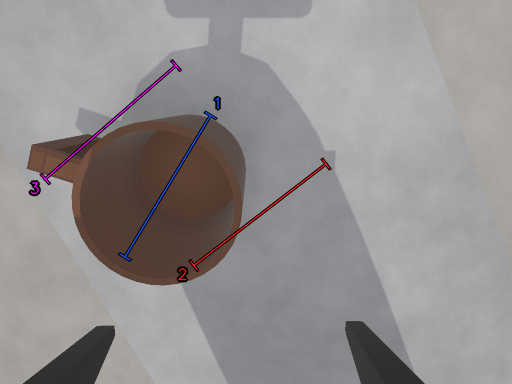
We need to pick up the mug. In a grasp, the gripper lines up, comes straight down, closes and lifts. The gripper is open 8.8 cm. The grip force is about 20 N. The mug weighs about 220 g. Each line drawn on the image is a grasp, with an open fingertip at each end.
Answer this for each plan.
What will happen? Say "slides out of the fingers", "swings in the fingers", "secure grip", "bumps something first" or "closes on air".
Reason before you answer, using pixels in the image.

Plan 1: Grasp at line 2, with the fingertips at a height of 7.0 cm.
Open fingertips: (193, 265) and (326, 164)
Way in: a finger hits the mug at (179, 283).
Answer: bumps something first
